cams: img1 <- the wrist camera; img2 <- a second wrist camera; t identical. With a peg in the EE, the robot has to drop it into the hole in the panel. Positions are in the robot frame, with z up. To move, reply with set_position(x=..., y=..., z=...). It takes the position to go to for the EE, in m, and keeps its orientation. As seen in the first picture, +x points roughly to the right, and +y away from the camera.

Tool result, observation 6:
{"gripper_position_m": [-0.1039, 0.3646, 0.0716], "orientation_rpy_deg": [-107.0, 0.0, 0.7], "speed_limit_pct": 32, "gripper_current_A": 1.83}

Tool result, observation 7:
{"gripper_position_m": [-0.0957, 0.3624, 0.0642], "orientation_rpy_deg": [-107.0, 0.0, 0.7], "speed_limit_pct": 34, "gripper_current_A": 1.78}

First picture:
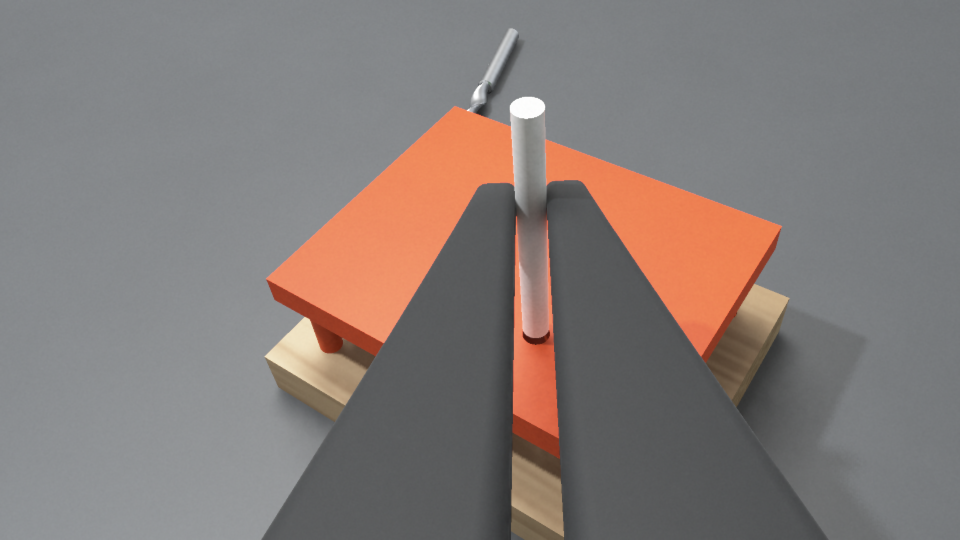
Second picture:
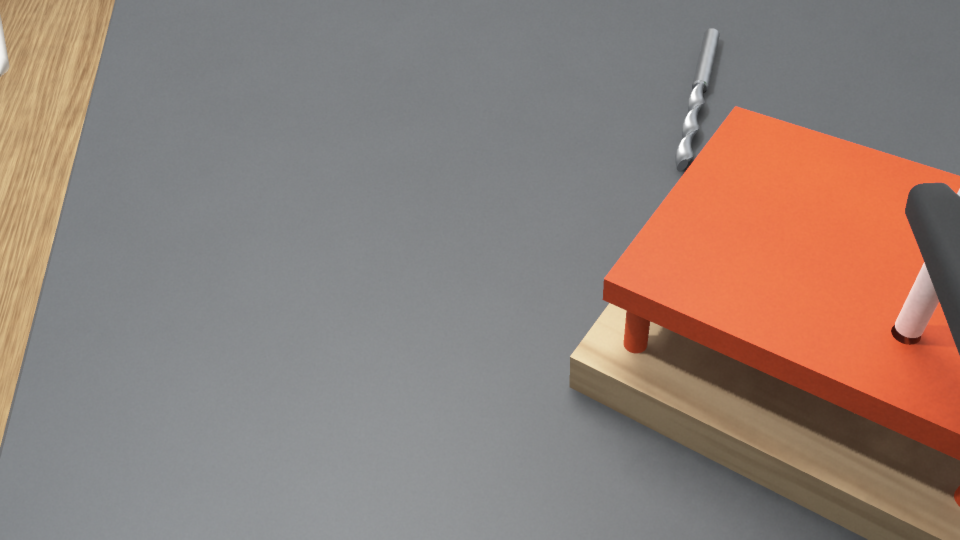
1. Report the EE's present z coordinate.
0.0642 m
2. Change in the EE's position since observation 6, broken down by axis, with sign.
[0.0082, -0.0022, -0.0074]
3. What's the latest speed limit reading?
34%
